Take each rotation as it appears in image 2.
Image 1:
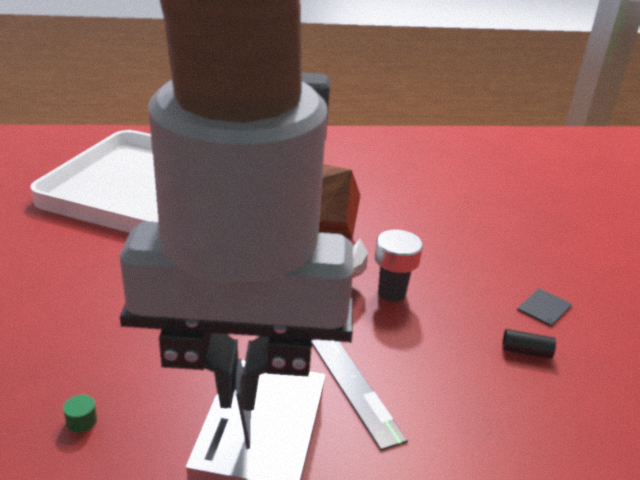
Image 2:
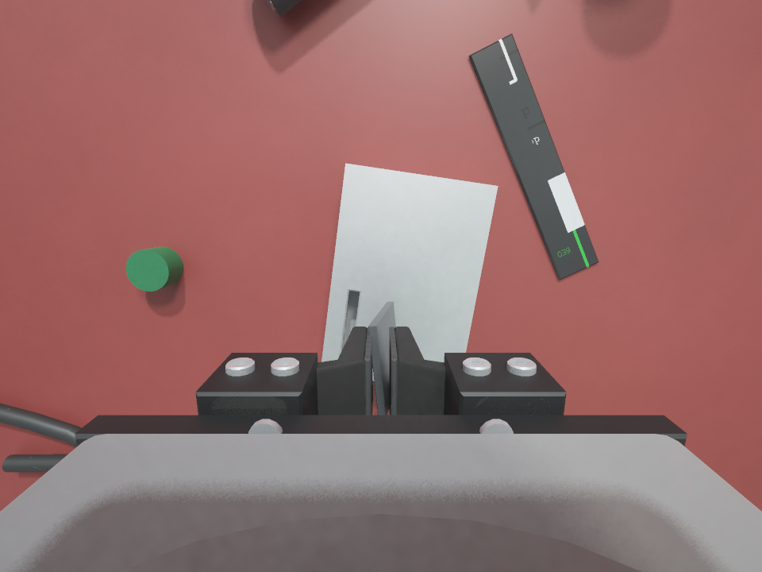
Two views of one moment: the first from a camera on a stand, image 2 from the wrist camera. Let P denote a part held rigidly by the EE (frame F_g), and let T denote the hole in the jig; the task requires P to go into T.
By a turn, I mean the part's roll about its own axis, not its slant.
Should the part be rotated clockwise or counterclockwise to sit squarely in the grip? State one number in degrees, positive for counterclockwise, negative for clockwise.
-6
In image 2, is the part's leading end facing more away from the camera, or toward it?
away
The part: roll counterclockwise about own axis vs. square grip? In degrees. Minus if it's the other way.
6
